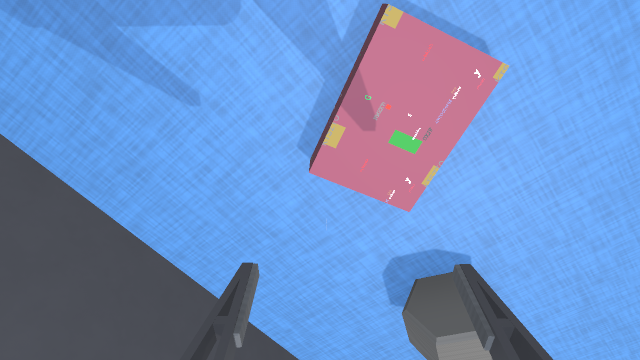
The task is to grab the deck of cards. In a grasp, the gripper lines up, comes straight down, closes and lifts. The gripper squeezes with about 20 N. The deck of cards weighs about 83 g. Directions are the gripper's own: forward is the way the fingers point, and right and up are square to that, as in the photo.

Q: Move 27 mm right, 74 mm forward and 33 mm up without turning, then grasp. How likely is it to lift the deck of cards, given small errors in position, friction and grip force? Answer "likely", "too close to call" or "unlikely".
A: too close to call

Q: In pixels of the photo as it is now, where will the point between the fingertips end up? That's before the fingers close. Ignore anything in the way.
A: (398, 120)

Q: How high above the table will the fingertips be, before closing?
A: 12 mm
